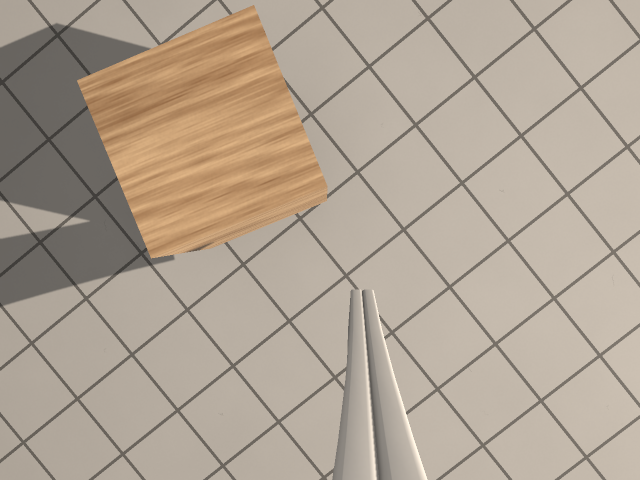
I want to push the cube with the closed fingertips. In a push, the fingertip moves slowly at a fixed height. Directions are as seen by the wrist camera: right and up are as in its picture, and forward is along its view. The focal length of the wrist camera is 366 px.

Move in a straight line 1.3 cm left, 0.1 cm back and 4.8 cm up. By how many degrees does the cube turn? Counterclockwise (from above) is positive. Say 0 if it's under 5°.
21
